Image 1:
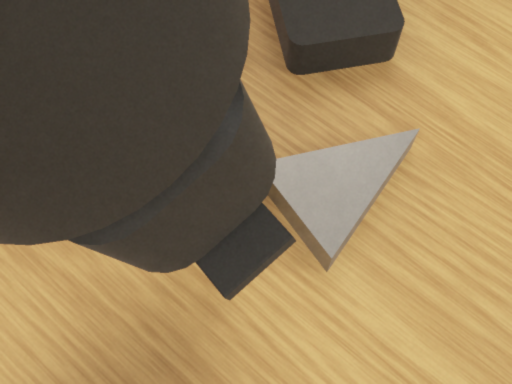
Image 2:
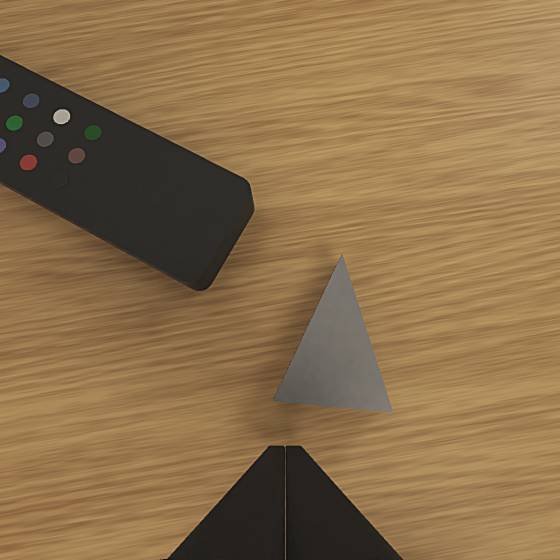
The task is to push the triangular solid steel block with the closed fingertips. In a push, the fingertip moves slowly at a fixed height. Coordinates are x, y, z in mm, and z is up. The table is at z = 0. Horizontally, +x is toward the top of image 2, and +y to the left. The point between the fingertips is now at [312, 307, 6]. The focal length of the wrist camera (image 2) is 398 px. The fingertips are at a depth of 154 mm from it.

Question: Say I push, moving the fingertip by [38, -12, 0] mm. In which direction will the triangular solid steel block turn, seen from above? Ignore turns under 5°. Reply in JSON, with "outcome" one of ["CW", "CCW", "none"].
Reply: {"outcome": "CW"}
